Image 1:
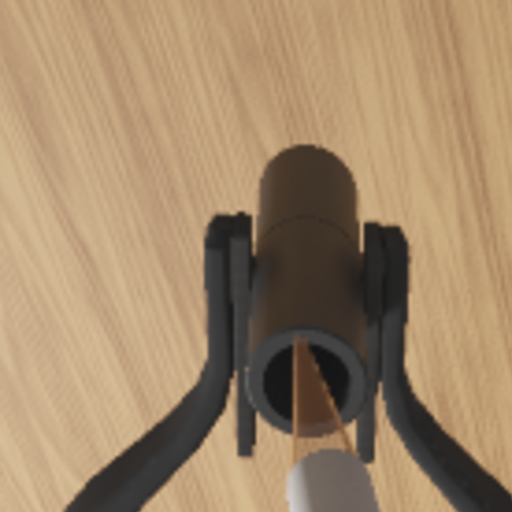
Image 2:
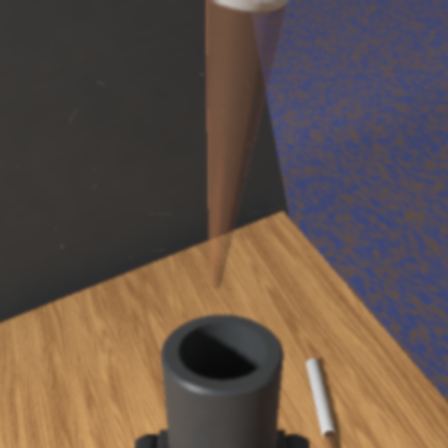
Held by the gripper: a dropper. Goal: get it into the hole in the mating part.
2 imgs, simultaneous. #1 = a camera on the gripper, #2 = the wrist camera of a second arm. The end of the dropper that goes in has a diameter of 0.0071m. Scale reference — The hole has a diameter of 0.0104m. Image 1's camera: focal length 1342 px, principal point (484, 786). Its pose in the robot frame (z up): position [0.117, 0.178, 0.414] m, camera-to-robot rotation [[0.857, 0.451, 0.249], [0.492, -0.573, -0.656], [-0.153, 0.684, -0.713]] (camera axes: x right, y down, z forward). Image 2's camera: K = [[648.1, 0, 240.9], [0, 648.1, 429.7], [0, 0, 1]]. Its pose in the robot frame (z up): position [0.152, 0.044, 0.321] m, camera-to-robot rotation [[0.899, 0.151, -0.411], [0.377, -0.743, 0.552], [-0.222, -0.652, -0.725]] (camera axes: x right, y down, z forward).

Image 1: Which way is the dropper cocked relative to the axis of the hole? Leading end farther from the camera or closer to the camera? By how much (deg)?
1 degree farther
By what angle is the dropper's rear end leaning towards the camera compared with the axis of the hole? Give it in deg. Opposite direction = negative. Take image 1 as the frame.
1
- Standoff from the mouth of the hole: 4.0 mm
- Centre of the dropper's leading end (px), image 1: (299, 341)
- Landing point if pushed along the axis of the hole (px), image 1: (299, 325)
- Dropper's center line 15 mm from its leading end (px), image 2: (228, 162)
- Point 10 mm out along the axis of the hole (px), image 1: (306, 428)
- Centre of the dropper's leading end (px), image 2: (215, 284)
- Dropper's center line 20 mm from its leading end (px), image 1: (318, 432)
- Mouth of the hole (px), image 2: (222, 350)
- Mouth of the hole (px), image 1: (307, 385)
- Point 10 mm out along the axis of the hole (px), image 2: (222, 277)
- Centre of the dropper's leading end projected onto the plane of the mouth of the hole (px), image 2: (215, 311)
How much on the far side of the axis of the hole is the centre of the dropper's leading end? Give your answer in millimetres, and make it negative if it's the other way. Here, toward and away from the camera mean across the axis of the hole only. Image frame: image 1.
-7.4
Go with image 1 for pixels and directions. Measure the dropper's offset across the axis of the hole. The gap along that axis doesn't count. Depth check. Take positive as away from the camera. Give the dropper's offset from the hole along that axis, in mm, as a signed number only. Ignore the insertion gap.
-7.4
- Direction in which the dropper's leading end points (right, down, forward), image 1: [-0.19, -0.69, 0.70]
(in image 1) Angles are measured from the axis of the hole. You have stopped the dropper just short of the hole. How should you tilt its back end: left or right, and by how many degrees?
Left, 6°
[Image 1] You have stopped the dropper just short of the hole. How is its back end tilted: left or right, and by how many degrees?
Right, 6°
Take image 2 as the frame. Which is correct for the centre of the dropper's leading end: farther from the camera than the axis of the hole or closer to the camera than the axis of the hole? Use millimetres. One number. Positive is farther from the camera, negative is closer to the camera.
7.4
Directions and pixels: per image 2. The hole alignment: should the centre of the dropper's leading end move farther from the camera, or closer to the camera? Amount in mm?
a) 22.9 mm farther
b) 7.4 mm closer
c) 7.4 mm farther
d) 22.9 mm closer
b
